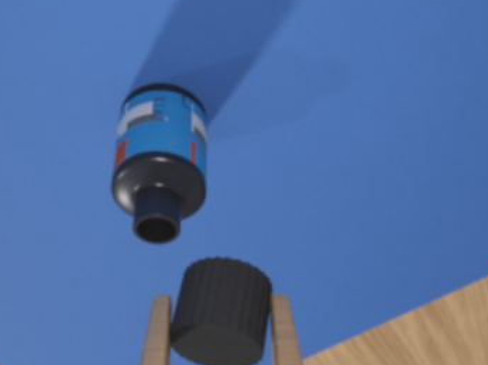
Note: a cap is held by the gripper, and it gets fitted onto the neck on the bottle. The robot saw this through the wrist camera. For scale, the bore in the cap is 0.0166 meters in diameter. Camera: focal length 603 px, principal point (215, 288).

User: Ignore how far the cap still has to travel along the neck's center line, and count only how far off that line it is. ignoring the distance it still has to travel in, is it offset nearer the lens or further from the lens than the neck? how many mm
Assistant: nearer the lens, 32.4 mm
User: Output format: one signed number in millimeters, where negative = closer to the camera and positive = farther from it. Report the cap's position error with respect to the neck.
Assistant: -32.4
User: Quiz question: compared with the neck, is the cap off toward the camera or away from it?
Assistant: Toward it
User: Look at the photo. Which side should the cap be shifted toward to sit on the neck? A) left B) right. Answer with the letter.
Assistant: A
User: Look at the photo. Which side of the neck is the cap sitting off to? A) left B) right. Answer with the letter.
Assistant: B
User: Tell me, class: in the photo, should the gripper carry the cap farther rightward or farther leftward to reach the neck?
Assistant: It should carry it farther leftward.
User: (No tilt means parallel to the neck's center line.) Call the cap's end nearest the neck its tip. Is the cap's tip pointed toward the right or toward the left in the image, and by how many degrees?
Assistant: Toward the right, 10°
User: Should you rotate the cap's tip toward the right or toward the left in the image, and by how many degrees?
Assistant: Toward the left, 10°
